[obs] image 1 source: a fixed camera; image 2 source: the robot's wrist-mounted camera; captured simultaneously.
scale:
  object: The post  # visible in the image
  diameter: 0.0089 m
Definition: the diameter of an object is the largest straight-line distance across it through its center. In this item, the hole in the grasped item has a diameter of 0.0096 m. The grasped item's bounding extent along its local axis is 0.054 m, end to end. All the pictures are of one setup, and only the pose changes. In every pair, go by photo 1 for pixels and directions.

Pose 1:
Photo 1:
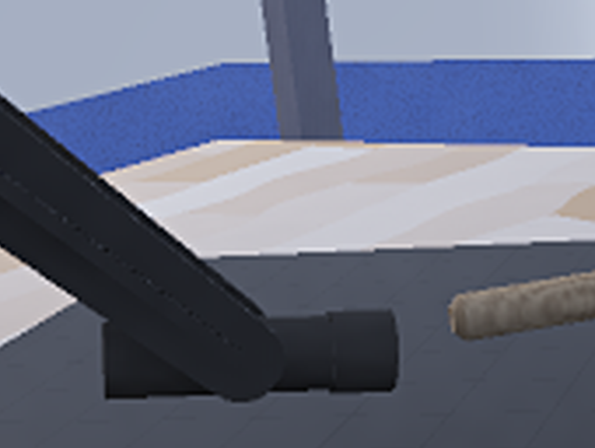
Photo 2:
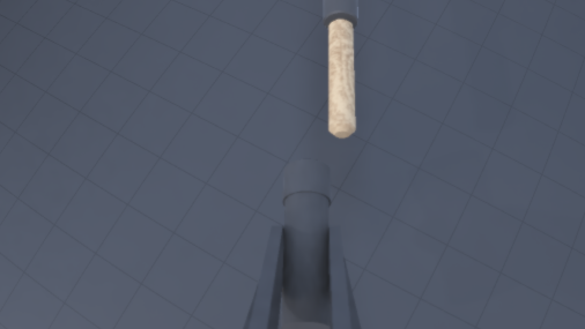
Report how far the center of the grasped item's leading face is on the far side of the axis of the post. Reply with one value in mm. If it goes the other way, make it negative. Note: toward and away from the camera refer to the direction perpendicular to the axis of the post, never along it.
13.1

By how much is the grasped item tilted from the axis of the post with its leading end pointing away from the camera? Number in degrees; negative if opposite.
2

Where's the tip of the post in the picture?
(451, 319)

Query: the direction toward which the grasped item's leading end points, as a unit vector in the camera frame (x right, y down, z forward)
[0.97, -0.03, 0.25]

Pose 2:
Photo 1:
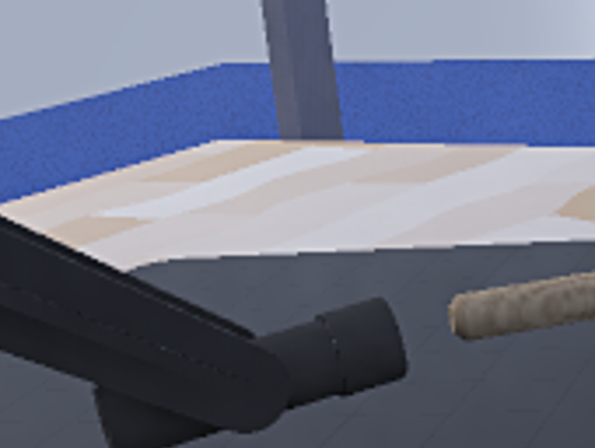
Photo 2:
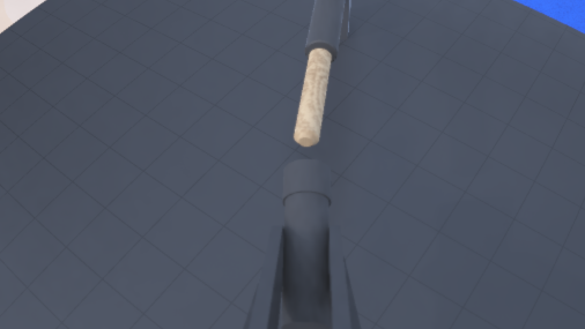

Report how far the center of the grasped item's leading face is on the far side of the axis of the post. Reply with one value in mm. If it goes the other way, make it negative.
-1.8

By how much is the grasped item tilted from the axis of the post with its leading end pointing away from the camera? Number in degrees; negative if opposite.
5

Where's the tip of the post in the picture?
(451, 319)

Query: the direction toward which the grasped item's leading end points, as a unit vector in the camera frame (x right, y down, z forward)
[0.91, -0.28, 0.29]

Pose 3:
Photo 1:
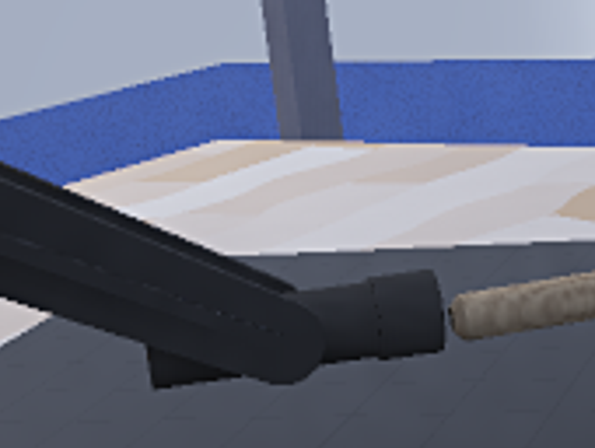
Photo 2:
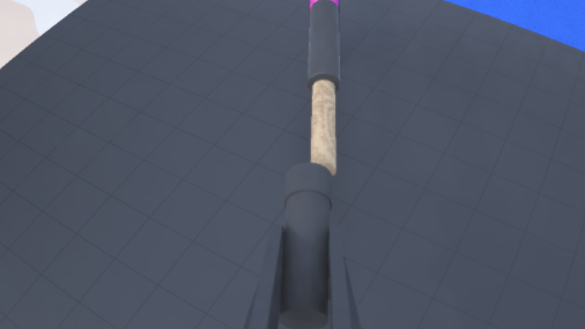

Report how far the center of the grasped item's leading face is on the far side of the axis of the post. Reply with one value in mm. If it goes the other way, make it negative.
4.3

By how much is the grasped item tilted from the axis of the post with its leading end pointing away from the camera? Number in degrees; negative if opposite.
0

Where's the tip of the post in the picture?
(451, 319)

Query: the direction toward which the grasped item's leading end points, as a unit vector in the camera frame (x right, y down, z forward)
[0.97, -0.13, 0.21]

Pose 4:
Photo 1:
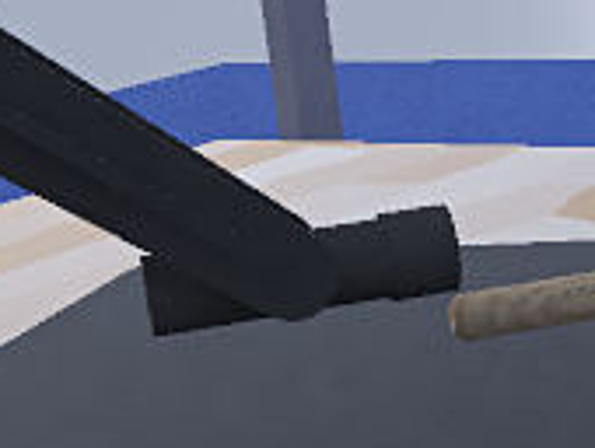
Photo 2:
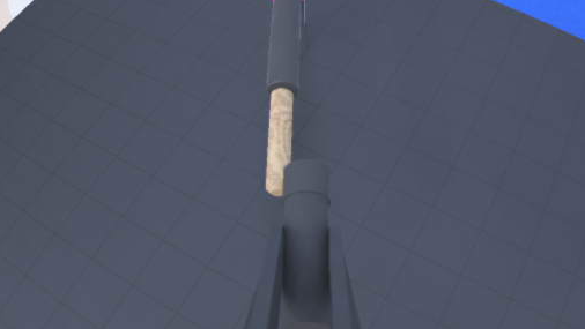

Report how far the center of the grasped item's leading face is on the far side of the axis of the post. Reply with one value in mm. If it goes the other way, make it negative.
-14.6

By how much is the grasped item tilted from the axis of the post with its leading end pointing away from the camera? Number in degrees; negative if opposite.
0

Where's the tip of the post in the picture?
(451, 319)

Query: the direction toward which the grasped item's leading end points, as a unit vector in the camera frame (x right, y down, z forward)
[0.96, -0.16, 0.22]

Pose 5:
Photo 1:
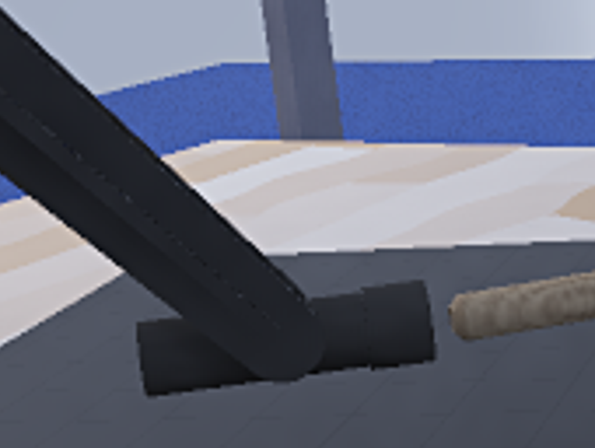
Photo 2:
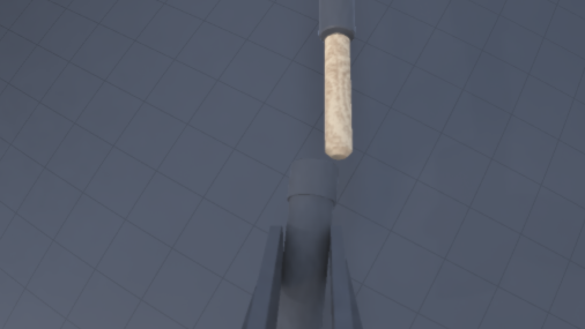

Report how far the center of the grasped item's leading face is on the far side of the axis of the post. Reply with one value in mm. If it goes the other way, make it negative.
7.9

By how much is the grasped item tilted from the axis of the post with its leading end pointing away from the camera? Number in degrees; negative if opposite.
-5

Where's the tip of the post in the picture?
(451, 319)

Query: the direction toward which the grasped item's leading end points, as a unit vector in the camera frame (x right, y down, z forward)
[0.98, -0.13, 0.13]

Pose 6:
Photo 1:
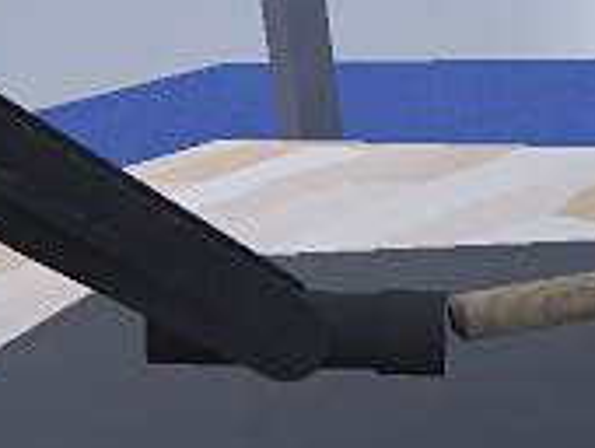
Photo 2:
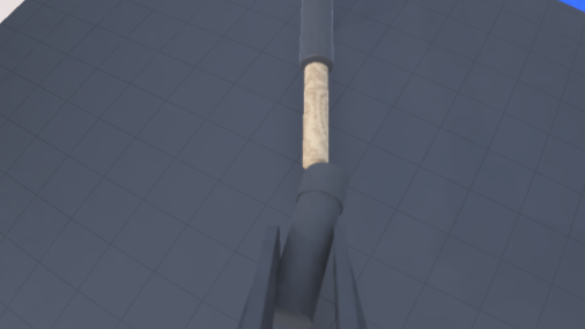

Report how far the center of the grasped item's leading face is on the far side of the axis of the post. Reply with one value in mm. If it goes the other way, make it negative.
-3.4

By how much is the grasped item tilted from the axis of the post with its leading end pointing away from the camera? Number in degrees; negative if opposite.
-10

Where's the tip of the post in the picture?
(451, 319)

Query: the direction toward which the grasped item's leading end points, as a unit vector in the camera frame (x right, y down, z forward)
[1.00, 0.03, 0.04]
